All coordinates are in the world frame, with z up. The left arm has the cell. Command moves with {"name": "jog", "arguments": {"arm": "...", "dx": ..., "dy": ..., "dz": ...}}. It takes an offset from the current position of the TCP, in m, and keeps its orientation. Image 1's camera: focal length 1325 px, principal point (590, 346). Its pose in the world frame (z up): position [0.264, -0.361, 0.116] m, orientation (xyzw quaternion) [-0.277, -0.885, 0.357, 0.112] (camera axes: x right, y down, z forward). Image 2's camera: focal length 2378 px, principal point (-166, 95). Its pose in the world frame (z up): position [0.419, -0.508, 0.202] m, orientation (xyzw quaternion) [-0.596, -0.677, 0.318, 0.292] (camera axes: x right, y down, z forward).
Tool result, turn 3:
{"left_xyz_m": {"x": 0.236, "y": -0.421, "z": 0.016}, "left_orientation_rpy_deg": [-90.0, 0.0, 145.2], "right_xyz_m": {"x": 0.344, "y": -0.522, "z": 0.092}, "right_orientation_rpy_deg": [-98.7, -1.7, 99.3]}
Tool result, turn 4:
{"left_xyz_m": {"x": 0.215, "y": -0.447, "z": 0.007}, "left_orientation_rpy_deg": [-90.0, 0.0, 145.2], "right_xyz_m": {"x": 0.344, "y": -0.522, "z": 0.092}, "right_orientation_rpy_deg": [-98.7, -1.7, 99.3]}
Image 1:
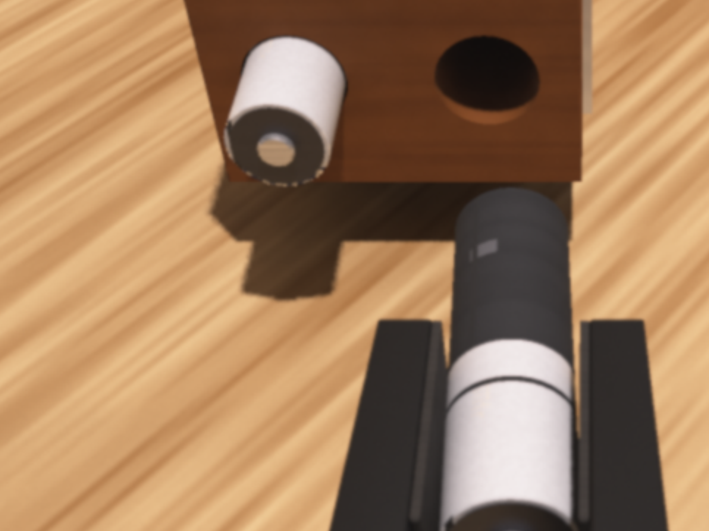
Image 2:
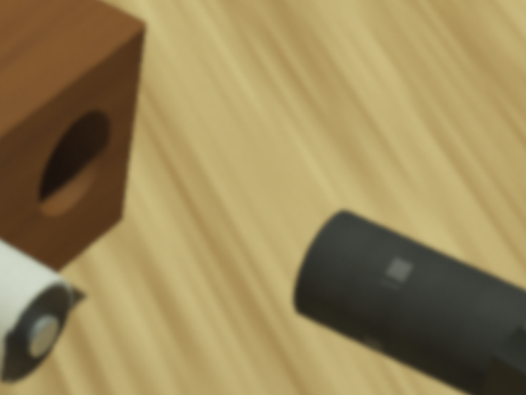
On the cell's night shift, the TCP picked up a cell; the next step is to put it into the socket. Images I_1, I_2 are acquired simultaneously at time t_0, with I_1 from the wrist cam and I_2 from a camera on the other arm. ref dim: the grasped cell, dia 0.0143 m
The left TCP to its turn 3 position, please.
{"name": "jog", "arguments": {"arm": "left", "dx": 0.021, "dy": 0.026, "dz": 0.009}}
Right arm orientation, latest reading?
[-98.7, -1.7, 99.3]
